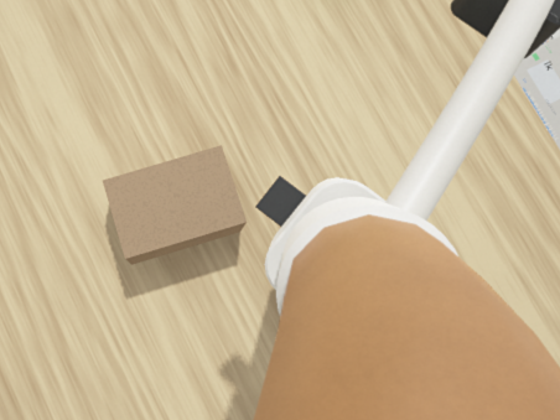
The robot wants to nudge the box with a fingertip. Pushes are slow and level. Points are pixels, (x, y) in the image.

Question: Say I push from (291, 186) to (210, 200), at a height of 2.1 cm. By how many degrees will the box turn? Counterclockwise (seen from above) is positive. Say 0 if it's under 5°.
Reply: 0
